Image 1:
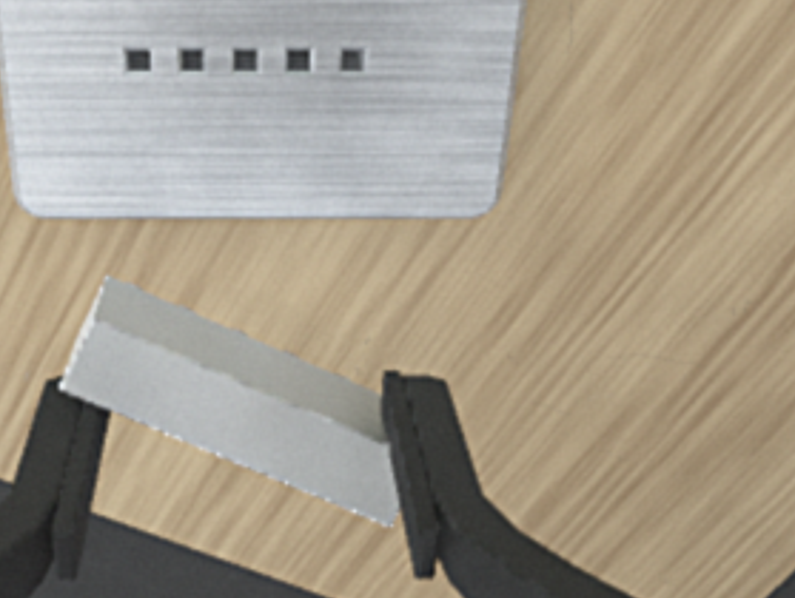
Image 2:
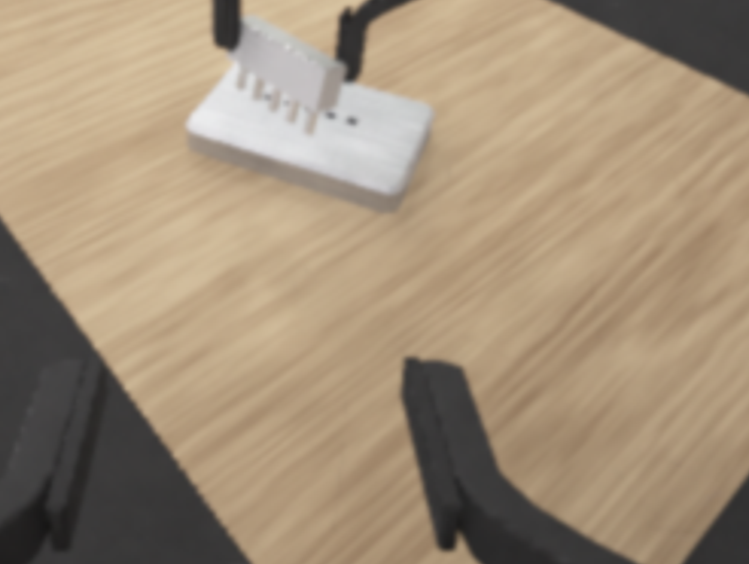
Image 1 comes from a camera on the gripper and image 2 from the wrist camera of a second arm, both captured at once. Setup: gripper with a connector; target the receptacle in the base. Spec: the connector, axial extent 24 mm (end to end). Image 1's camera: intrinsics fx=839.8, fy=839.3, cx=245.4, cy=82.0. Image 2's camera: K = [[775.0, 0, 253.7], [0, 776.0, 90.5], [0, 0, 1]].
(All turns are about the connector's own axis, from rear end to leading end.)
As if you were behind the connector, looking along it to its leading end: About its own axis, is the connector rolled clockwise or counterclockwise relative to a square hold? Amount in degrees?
Clockwise, 25°
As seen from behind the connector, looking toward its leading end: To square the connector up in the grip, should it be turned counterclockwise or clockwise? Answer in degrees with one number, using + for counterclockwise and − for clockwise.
25
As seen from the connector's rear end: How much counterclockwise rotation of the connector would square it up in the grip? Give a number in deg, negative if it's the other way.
25
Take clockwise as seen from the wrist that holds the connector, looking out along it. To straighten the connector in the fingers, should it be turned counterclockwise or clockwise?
Counterclockwise
